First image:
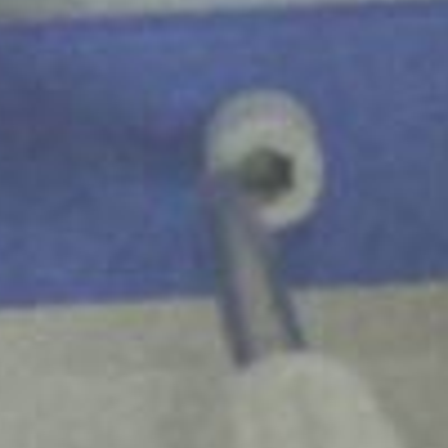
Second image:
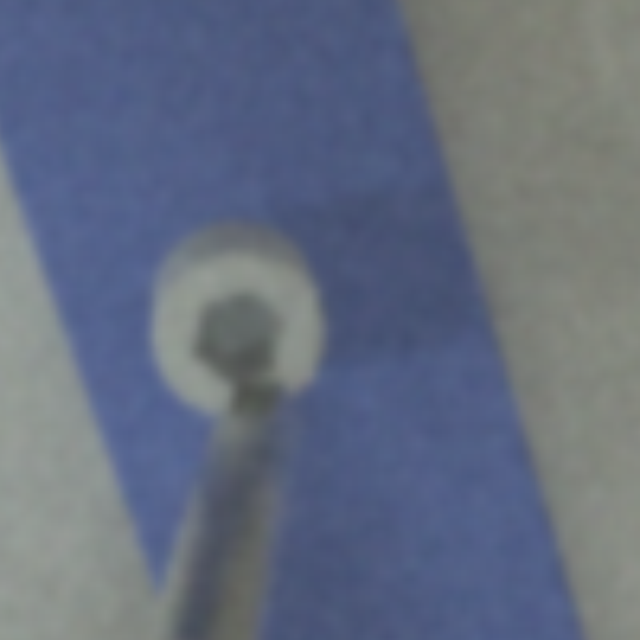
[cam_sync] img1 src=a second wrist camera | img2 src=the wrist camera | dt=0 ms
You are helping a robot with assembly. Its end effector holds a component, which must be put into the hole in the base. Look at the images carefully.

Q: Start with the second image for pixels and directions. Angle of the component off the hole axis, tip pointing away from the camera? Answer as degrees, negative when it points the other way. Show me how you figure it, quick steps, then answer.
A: Tip at (259, 417)
30 mm back along its center line: (226, 556)
If it were straight, that would be at (283, 567)
The difference has a component of 18.9 px toward the camera
At about 15.11 px/mm, that's 18.9 / 15.11 = 1.3 mm
Its back end leans asin(1.3 / 30) = 2° that way, so its tip points away from the camera
Final answer: 2
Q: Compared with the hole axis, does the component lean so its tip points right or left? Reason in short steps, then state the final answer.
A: Tip at (259, 417)
30 mm back along its center line: (226, 556)
If it were straight, that would be at (283, 567)
The difference has a component of 55.3 px left
At about 16.05 px/mm, that's 55.3 / 16.05 = 3.4 mm
Its back end leans asin(3.4 / 30) = 7° that way, so its tip points right
Final answer: right
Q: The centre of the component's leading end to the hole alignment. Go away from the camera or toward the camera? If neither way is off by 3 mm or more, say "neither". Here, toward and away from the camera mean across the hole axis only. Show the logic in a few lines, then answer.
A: The second image: tip at (259, 417), hole at (239, 337)
The first image: tip at (223, 196), hole at (264, 176)
Let g be the gap along the axis, d the offset away from the second image's camera, and s the offset to the right in the second image
s ≈ 0.6 mm
In the second image it looks 5.7 mm out along the axis: 0.29 g + 0.96 d = 5.7
In the first image it looks 1.5 mm out along the axis: 0.38 g - 0.2 d + 0.91 s = 1.5
Solving: g = 4.9 mm, d = 4.5 mm
Final answer: toward
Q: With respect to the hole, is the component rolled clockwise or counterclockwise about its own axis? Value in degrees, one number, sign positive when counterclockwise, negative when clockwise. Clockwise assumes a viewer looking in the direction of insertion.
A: -18
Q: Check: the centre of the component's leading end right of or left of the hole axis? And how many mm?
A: 0.6 mm right
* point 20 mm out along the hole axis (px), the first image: (273, 255)
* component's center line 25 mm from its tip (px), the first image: (245, 273)
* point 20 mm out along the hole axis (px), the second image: (252, 426)
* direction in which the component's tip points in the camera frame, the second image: [0.14, -0.47, 0.87]
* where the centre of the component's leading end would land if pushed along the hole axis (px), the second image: (256, 395)
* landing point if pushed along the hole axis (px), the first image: (221, 177)
